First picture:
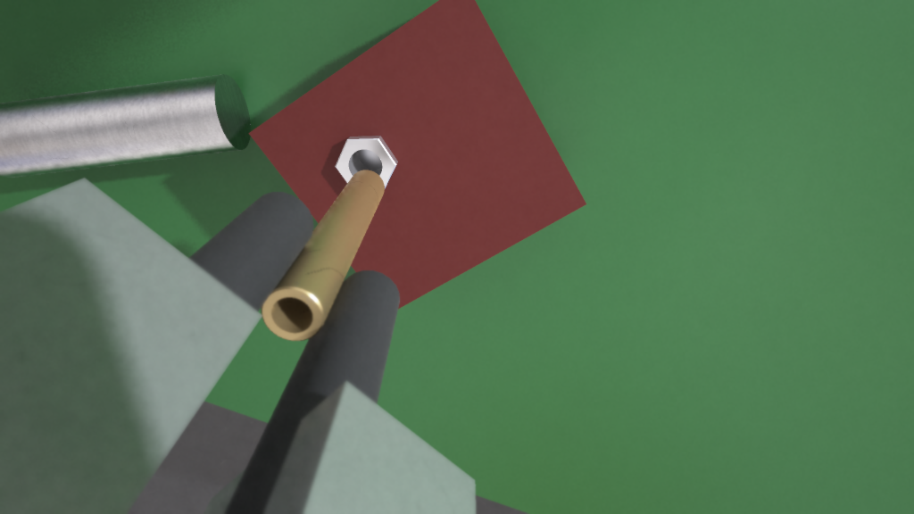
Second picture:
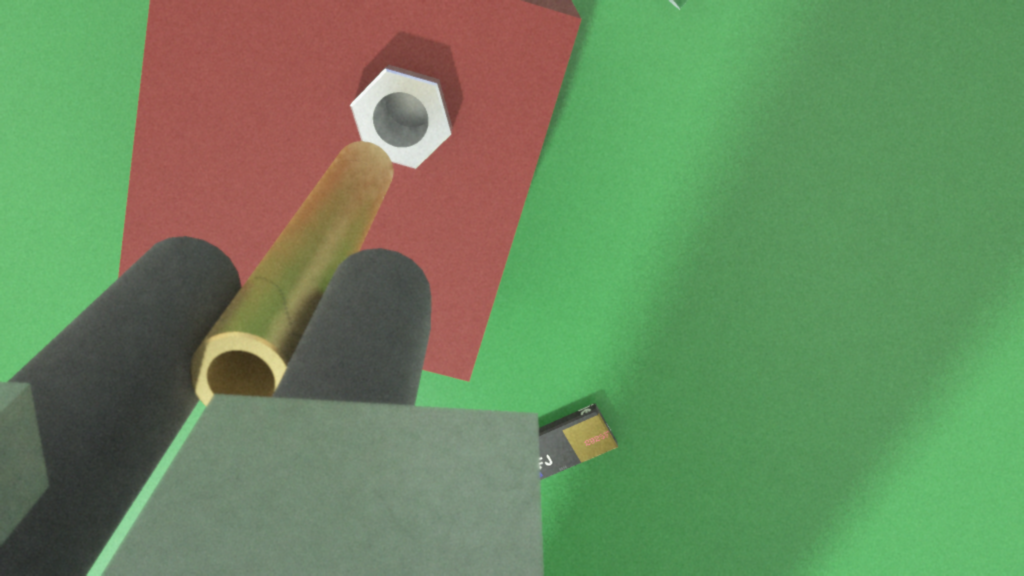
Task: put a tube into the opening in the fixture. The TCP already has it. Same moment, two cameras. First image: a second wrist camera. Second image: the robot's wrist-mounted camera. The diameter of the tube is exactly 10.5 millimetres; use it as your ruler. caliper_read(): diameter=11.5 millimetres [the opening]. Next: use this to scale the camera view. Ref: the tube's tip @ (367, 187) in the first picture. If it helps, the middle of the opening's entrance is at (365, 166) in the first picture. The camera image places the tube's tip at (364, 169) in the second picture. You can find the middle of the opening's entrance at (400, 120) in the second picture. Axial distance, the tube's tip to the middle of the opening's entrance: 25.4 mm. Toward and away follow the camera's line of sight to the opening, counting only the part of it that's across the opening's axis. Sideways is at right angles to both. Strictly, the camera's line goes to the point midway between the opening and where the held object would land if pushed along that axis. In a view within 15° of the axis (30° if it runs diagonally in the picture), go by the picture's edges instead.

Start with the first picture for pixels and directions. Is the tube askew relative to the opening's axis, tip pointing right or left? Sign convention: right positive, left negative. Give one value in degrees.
0.0
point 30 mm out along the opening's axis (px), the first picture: (348, 191)
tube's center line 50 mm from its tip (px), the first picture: (327, 254)
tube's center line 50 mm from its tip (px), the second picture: (300, 279)
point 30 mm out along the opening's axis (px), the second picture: (379, 159)
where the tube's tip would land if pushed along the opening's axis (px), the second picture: (384, 135)
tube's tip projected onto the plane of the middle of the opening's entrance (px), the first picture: (379, 166)
